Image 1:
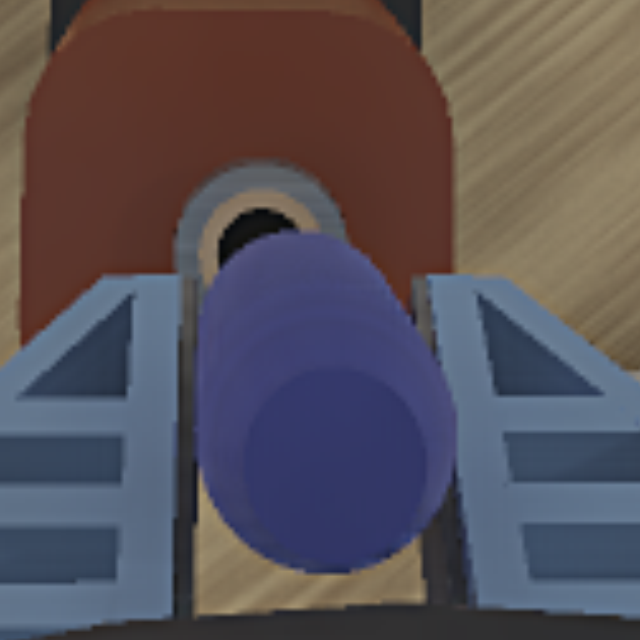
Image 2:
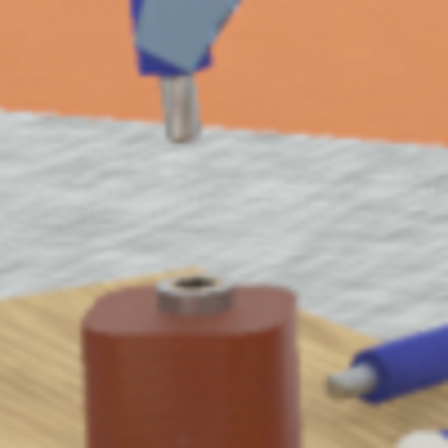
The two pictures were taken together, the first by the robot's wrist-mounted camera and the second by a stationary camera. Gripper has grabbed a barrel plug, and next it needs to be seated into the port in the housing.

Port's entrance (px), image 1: (261, 254)
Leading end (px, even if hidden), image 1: (292, 311)
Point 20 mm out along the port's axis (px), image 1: (268, 320)
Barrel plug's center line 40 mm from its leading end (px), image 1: (326, 434)
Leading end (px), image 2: (184, 140)
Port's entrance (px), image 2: (195, 283)
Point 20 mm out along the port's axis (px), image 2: (190, 155)
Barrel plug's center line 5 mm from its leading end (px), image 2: (180, 107)
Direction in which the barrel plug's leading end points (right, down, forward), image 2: [0.13, 0.99, 0.11]
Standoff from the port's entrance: 22.1 mm
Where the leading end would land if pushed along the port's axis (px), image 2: (190, 281)
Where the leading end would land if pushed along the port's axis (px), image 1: (281, 239)
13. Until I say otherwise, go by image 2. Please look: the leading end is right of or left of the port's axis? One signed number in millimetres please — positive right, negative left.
-0.7
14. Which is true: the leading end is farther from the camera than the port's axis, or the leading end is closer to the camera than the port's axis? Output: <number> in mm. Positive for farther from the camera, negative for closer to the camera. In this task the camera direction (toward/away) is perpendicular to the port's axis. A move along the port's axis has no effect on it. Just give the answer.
1.5
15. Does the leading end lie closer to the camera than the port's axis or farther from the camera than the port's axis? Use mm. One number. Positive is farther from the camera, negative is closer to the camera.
1.5
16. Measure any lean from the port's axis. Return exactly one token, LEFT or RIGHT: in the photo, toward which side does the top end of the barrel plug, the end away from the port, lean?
LEFT
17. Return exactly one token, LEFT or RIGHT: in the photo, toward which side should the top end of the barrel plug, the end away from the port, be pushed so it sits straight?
RIGHT
